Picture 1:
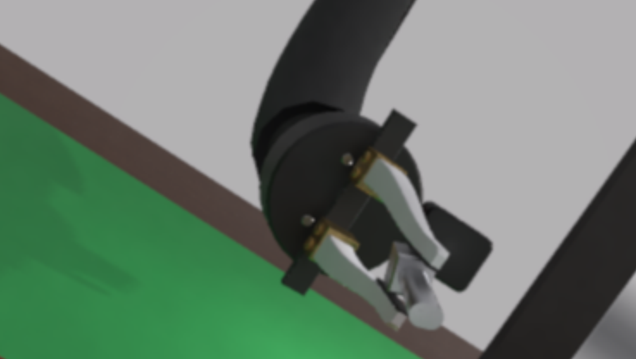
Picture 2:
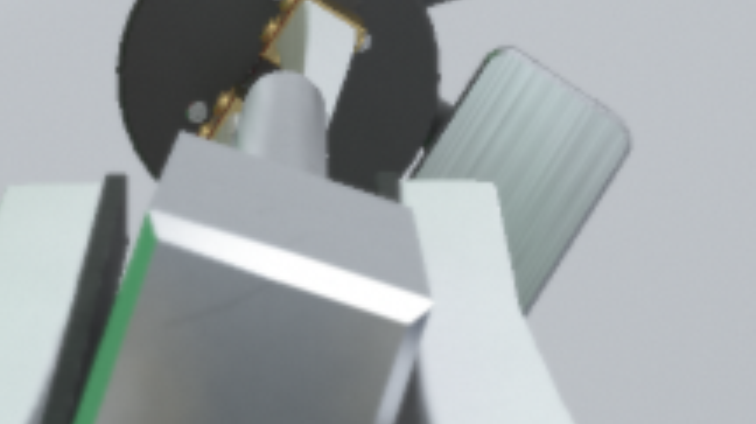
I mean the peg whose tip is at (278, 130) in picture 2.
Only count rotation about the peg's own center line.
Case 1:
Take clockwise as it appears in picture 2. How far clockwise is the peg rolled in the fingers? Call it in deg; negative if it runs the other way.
18.7
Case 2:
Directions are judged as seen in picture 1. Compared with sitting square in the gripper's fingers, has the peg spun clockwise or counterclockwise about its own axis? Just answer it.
Counterclockwise
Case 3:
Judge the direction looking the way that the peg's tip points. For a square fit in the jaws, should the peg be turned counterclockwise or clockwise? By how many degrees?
Counterclockwise, 18.7°
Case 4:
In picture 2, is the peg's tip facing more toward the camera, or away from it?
Away
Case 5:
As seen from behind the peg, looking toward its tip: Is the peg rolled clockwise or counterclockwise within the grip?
Clockwise
